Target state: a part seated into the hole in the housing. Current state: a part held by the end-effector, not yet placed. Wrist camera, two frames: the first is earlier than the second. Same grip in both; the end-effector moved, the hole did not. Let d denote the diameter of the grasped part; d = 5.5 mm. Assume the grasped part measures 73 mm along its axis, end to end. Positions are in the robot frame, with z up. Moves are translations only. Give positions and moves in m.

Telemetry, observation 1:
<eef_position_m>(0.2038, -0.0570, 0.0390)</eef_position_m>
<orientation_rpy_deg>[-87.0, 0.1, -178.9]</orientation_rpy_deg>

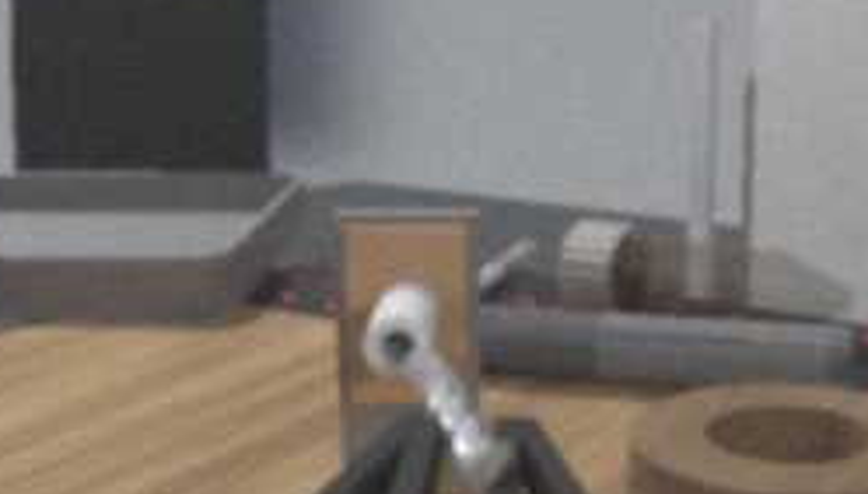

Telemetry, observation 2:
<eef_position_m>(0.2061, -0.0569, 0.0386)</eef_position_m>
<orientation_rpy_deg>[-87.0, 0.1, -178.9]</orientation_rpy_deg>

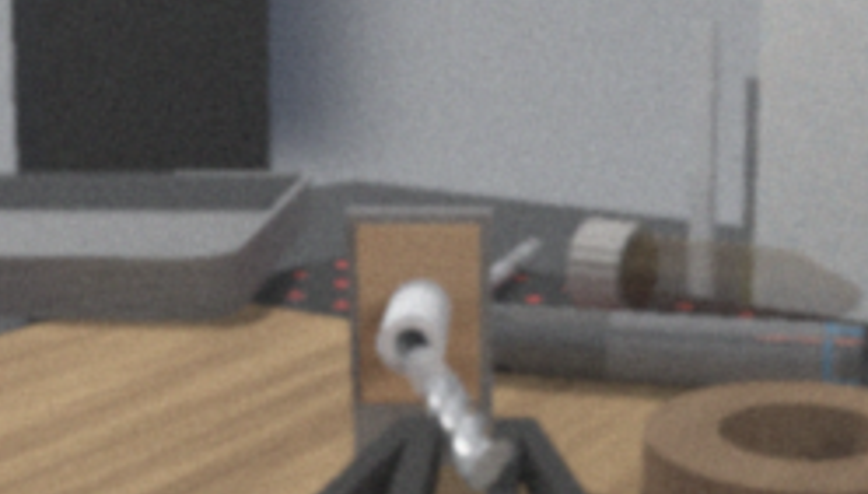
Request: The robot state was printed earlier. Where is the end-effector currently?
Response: (0.2061, -0.0569, 0.0386)

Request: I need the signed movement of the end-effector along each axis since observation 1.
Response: (0.0023, 0.0001, -0.0004)
